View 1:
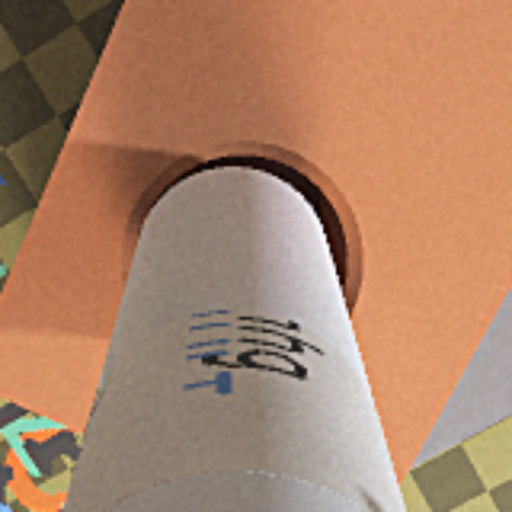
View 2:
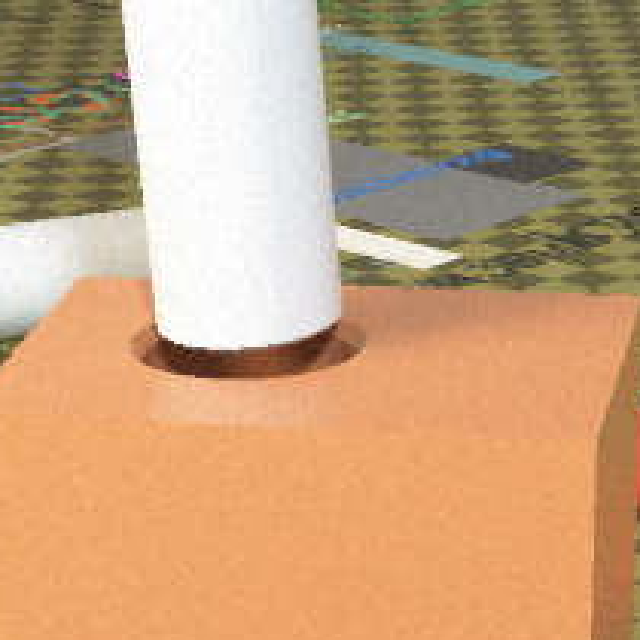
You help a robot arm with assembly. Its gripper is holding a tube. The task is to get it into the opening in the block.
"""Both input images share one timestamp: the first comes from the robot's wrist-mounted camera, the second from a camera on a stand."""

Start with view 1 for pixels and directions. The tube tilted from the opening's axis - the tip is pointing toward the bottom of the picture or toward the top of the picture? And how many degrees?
up, 4°
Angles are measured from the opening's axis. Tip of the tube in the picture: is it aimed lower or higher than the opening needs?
higher
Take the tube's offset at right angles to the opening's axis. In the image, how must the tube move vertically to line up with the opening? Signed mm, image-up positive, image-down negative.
-0.9 mm
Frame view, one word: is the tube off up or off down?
up
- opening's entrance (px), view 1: [242, 266]
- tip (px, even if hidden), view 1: [232, 262]
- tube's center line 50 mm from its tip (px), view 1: [232, 385]
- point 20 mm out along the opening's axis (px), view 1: [243, 294]
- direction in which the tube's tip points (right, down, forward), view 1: [0.00, -0.40, 0.92]
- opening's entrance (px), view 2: [247, 341]
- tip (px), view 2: [250, 324]
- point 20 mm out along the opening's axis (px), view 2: [244, 203]
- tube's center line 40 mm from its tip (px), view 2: [223, 43]
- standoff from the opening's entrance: 2.1 mm
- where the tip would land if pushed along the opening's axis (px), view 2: [251, 338]
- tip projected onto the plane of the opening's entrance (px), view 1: [232, 259]
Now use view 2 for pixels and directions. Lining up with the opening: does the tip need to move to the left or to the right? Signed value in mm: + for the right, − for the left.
-0.5
